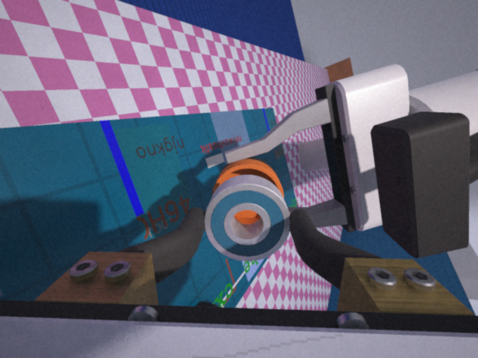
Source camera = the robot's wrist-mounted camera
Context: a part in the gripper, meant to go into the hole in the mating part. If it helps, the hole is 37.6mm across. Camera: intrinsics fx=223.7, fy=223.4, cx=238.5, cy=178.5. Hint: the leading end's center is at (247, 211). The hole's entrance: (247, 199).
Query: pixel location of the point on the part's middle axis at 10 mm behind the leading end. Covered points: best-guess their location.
(247, 221)
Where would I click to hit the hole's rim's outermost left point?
(215, 199)
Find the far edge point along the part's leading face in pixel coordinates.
(246, 244)
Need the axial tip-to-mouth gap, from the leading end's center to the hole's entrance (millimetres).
23 mm
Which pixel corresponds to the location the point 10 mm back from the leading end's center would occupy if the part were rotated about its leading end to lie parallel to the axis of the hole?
(247, 221)
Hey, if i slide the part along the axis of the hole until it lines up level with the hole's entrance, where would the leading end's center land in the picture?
(247, 194)
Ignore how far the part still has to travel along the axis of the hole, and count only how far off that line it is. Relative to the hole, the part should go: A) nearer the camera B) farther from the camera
B
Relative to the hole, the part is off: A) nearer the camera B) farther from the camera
A
